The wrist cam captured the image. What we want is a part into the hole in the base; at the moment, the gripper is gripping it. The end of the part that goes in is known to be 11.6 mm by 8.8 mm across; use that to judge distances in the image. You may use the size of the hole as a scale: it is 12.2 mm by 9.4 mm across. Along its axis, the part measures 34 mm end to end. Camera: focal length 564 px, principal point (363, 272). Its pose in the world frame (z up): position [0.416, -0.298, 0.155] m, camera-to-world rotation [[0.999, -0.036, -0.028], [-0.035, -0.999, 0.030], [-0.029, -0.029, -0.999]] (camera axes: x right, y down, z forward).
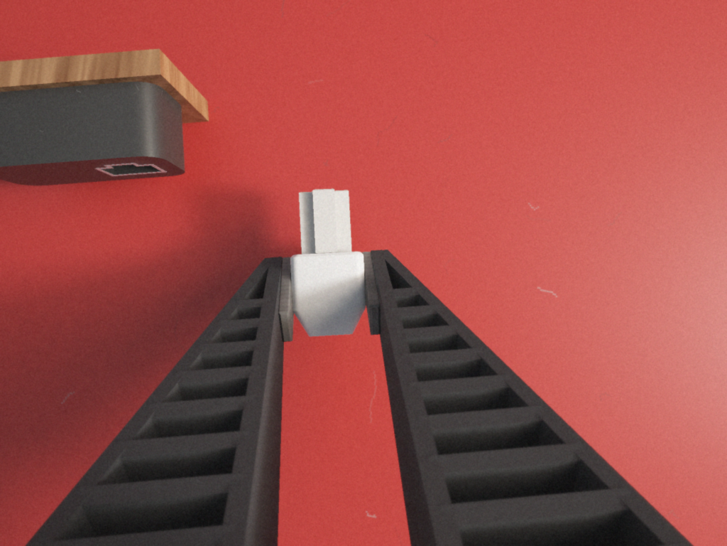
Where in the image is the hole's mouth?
(131, 170)
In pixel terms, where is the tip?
(324, 193)
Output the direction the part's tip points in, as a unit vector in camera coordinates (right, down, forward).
[-0.05, -1.00, 0.06]
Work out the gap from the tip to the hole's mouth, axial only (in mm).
9.2
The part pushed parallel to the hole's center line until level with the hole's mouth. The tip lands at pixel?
(321, 155)
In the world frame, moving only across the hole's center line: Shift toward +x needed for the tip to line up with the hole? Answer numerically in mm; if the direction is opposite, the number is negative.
-46.5
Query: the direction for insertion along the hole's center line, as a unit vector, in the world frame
[-0.03, 1.00, 0.00]
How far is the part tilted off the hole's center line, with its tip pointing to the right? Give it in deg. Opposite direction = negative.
1
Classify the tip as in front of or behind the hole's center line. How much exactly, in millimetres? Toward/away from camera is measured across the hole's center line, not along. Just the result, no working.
12.0 mm in front
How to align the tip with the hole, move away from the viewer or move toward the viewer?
away
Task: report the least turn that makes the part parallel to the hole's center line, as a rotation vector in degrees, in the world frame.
[2, 0, 1]
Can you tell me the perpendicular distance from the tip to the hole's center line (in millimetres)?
46.5
